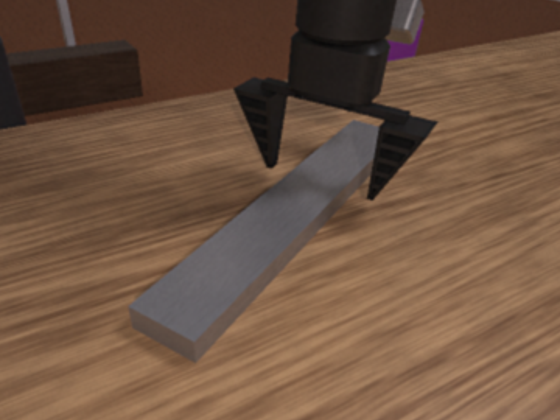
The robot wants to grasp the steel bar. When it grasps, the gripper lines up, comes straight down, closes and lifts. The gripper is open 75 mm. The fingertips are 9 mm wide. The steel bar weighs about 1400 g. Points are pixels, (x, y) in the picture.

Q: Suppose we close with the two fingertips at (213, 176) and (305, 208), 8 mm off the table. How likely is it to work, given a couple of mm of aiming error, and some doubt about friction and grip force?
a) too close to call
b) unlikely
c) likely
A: b
